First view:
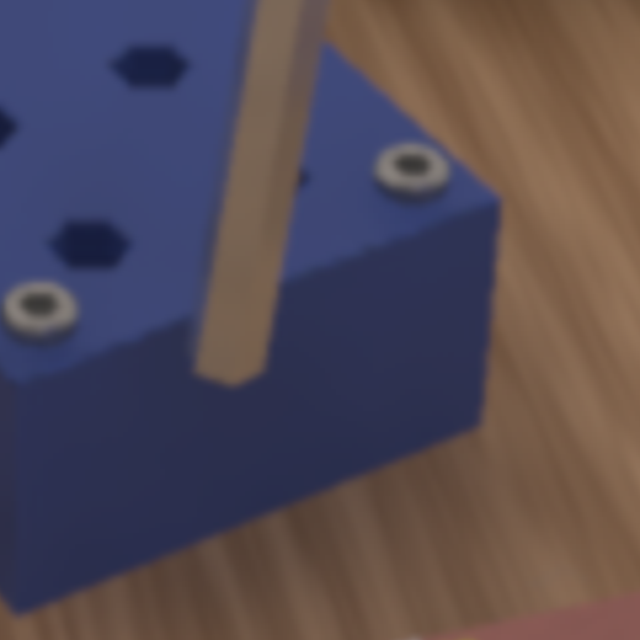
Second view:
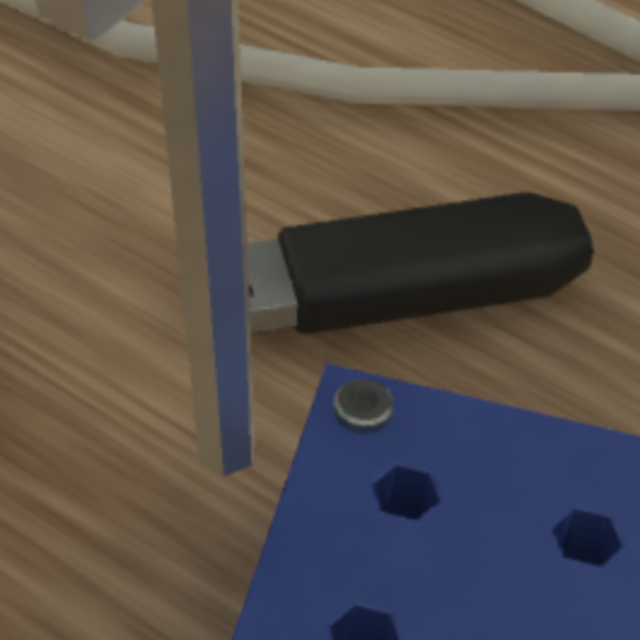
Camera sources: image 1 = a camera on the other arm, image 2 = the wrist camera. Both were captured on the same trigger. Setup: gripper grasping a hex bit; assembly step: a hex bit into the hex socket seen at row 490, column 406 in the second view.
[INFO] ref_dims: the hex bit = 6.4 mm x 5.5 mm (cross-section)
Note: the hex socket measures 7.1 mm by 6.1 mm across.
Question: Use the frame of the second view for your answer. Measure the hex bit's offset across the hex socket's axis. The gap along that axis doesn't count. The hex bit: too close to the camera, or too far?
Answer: Too far
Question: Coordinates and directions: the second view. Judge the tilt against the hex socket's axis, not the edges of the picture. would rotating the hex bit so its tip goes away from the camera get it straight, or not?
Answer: no
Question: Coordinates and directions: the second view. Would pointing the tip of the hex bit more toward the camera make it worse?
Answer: No
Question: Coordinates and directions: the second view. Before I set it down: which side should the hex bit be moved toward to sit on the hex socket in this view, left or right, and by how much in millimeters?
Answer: Right, 18.8 millimeters
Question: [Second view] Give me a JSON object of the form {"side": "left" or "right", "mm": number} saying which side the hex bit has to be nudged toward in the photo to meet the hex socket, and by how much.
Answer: {"side": "right", "mm": 18.8}
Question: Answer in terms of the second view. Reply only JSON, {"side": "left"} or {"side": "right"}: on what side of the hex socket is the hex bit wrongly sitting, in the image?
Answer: {"side": "left"}
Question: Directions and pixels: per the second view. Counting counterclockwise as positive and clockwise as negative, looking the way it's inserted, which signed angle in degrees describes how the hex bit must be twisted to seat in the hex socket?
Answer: 20°
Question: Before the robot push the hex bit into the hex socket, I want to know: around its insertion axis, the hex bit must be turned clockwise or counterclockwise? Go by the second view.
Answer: Counterclockwise
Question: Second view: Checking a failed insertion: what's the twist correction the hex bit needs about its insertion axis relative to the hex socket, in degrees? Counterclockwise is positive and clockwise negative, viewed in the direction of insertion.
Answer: 20°
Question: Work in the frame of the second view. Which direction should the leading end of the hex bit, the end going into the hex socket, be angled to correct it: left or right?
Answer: left
